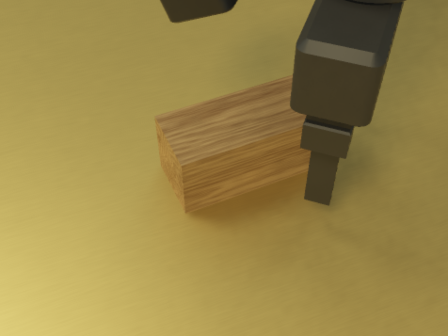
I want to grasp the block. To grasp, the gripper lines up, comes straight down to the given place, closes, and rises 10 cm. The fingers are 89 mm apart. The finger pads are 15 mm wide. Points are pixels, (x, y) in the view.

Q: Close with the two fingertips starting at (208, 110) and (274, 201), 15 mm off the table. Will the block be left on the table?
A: No.
